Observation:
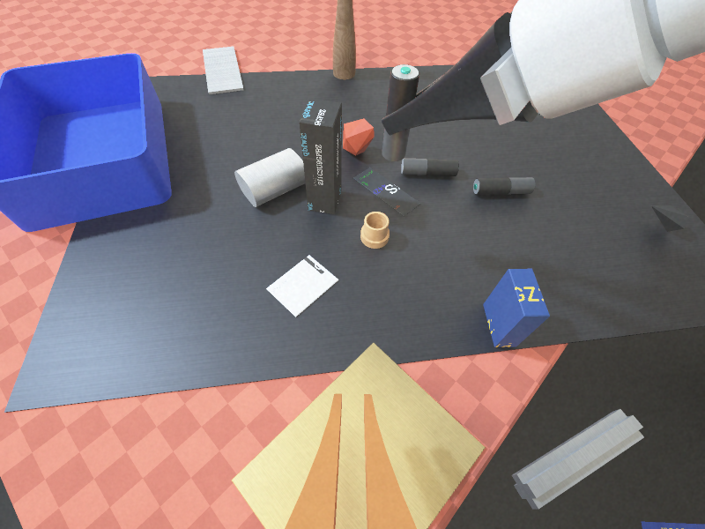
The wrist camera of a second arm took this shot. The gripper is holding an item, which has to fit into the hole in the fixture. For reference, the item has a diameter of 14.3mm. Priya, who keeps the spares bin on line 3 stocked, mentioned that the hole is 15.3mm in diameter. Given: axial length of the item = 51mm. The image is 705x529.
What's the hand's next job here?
Move the item 5 mm left and 3 mm away from the camera. Then push it straight in.

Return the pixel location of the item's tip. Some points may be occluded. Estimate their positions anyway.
[393, 153]

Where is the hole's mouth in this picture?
[376, 220]

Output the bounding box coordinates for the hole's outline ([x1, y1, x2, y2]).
[366, 212, 386, 228]

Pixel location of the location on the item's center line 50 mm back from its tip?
[405, 71]

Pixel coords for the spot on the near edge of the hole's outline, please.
[375, 228]

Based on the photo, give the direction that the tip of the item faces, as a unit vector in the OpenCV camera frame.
[-0.02, 0.55, 0.84]

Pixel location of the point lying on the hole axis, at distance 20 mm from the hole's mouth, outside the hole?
[379, 201]

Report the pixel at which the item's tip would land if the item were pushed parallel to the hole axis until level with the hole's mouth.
[382, 224]

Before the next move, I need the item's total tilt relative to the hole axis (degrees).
1.2°
